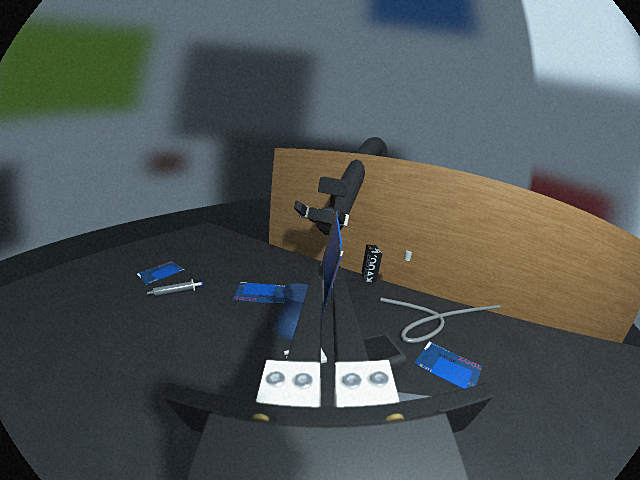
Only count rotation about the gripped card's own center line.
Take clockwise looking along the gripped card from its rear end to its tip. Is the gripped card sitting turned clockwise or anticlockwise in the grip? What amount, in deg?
Clockwise, 15°

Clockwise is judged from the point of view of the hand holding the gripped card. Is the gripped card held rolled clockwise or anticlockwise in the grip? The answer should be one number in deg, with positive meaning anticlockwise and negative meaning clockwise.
-15

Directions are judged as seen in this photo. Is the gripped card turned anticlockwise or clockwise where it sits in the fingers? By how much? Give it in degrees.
Clockwise, 15°

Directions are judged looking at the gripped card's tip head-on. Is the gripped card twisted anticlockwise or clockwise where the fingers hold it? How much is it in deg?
Anticlockwise, 15°
